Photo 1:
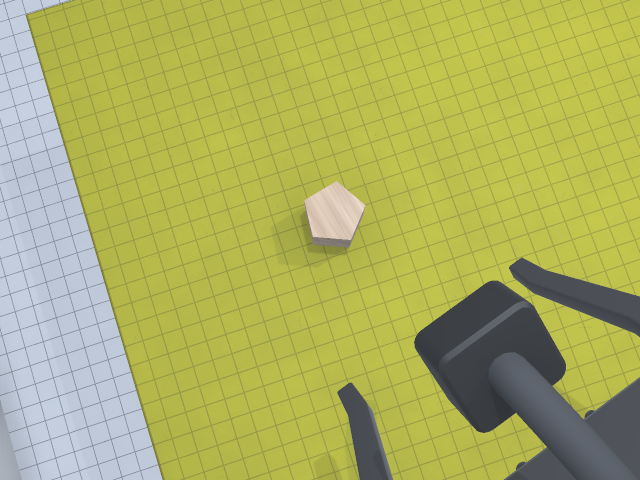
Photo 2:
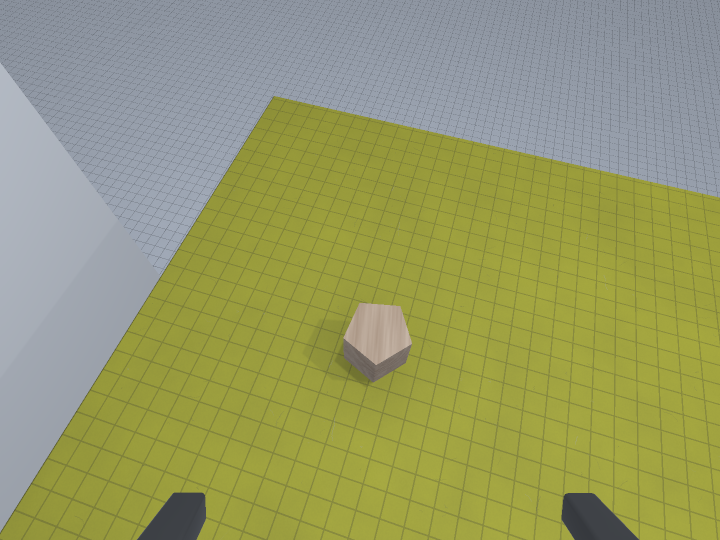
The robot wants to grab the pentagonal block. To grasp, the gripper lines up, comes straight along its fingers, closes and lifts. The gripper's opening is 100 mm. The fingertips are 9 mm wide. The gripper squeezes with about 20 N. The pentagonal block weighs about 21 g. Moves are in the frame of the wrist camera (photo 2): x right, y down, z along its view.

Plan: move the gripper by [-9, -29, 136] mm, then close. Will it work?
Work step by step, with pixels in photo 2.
Open fingertips: [272, 333] and [441, 334]
Their height above the table: 27 mm
Way in: clear.
The fingers overlap it by 12 mm from their tips.
Width at the pads: 38 mm
Once gripped, the pads press on it head-on.
Weight: about 21 g
Center of mass: [376, 341]
The pads can hold that.
Answer: Yes.

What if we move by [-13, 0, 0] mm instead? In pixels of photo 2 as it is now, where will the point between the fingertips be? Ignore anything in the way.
[337, 507]

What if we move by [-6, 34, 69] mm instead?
[362, 499]
